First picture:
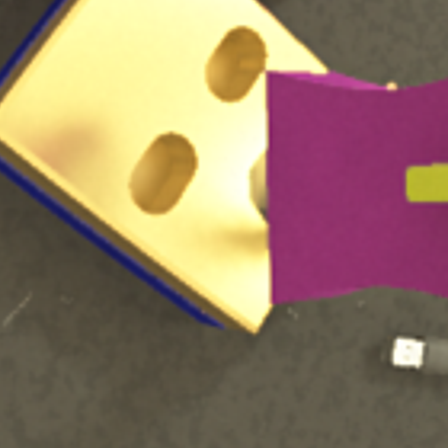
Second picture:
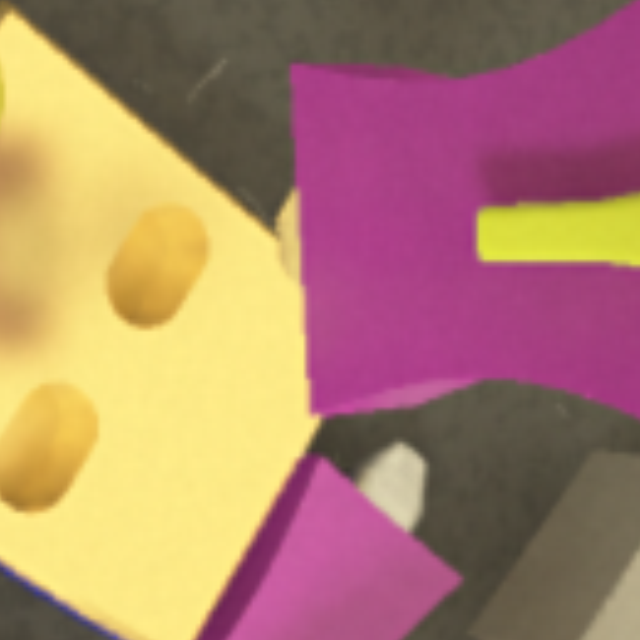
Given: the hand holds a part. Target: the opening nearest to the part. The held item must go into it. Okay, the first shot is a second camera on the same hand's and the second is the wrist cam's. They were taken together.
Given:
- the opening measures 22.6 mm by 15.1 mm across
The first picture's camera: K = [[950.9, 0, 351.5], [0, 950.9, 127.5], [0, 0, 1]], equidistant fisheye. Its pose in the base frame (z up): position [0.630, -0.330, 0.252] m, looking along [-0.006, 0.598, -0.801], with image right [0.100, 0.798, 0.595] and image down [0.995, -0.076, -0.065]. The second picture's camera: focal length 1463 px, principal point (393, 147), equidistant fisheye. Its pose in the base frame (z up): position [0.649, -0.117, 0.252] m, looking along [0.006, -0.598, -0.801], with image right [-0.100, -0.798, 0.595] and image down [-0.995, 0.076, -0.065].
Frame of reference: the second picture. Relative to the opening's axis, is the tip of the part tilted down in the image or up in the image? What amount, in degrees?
Down, 1 deg
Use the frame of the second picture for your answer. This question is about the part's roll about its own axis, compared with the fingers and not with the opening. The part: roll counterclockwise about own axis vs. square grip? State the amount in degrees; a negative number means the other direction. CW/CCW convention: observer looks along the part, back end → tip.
0
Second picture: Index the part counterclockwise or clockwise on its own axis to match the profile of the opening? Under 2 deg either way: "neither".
Clockwise
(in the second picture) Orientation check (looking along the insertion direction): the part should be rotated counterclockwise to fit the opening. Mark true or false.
False
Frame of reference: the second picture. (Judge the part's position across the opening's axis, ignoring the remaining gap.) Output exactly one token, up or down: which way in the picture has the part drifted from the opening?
up
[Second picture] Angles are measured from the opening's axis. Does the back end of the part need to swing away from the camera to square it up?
Yes
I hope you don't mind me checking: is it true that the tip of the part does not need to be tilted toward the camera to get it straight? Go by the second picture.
No
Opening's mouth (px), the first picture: (164, 173)
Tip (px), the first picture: (259, 185)
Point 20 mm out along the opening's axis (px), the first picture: (200, 171)
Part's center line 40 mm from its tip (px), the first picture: (383, 186)
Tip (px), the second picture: (296, 241)
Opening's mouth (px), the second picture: (158, 265)
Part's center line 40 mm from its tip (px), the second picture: (468, 229)
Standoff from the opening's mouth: 44.6 mm
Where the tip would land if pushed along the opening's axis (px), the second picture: (151, 244)
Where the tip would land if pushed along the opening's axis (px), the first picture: (168, 187)
